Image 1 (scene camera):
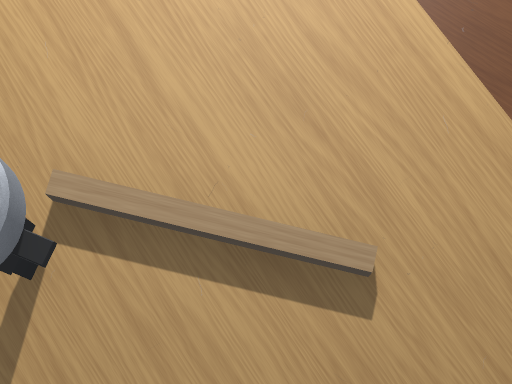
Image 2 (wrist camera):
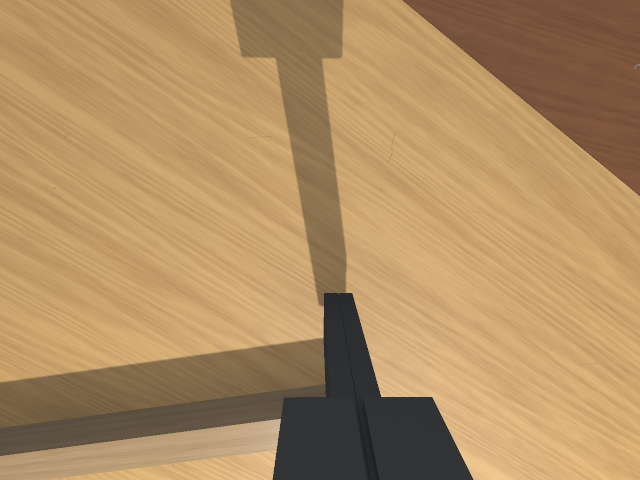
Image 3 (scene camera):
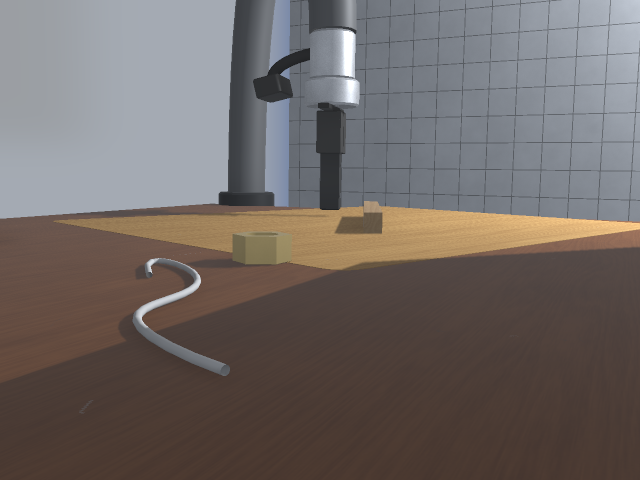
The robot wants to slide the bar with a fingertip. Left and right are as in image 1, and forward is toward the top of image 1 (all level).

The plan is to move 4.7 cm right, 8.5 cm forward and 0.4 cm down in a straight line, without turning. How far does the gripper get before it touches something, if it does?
About 3.1 cm
